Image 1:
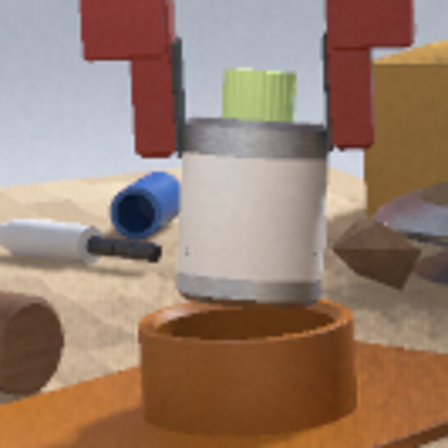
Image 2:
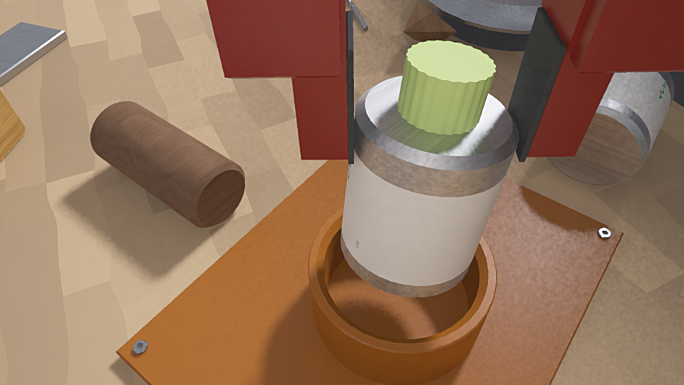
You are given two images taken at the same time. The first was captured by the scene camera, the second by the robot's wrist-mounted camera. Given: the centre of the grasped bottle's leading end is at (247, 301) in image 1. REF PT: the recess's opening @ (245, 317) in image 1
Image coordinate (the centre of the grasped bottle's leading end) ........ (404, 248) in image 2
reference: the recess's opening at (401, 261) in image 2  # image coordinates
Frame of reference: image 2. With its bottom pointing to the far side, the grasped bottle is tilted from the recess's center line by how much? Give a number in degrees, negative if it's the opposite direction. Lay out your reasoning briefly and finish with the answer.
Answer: Bottom at (404, 248)
50 mm back along its center line: (443, 91)
If it were straight, that would be at (423, 106)
The difference has a component of 19.8 px to the far side
At about 2.97 px/mm, that's 19.8 / 2.97 = 6.7 mm
Its rear end leans asin(6.7 / 50) = 8° that way, so its bottom points to the near side
Answer: -8
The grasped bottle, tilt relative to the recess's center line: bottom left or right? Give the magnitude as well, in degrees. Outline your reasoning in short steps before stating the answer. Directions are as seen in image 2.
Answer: Bottom at (404, 248)
50 mm back along its center line: (443, 91)
If it were straight, that would be at (423, 106)
The difference has a component of 18.3 px right
At about 4.87 px/mm, that's 18.3 / 4.87 = 3.8 mm
Its rear end leans asin(3.8 / 50) = 4° that way, so its bottom points left
Answer: 4° left
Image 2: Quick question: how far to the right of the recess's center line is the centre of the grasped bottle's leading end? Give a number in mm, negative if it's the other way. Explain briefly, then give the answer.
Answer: Bottom at (404, 248), recess at (401, 261)
Gap along the axis ≈ 3.7 mm
Pushed straight in, it lands at (403, 255)
Its miss has a component of 1.1 px right
Scale that way ≈ 3.53 px/mm
Offset = 1.1 / 3.53 = 0.3 mm
Answer: 0.3
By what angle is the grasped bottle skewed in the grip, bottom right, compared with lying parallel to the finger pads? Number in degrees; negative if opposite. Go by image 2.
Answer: -6
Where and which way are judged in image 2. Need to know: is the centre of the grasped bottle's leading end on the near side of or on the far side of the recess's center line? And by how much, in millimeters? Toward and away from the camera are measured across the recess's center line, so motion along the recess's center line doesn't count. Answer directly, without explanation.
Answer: 2.2 mm to the far side
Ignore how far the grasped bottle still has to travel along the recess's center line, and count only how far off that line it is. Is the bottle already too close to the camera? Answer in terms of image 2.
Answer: No
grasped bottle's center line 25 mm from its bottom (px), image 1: (253, 200)
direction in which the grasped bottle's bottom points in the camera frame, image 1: [-0.06, 1.00, -0.04]
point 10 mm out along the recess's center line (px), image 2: (404, 241)
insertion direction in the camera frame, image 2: [0.02, 0.66, 0.75]
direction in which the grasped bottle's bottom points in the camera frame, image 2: [-0.08, 0.74, 0.67]
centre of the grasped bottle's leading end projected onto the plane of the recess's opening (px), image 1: (248, 315)
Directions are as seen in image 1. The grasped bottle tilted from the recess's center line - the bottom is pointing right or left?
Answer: left
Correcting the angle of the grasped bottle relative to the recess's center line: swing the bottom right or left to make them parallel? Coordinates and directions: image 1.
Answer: right
